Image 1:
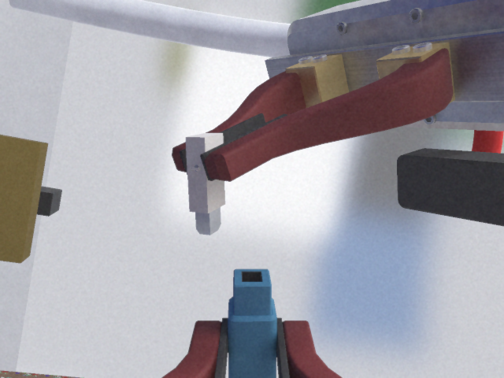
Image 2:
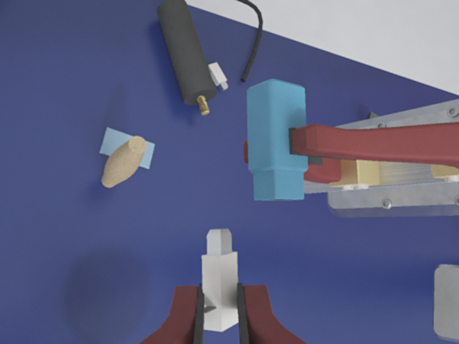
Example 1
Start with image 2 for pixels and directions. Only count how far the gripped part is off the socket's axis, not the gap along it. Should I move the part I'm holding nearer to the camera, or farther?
I should move it nearer.
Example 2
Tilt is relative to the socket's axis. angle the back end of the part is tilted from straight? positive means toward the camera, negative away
-2°
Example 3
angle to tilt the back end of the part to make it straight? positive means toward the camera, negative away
+2°
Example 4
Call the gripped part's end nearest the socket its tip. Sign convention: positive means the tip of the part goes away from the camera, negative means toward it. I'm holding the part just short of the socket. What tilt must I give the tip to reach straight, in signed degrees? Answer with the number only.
2
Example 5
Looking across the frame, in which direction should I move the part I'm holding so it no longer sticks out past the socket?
To the right.
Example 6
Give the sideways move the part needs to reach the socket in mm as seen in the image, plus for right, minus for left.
+19.1 mm
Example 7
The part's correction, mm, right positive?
19.1 mm
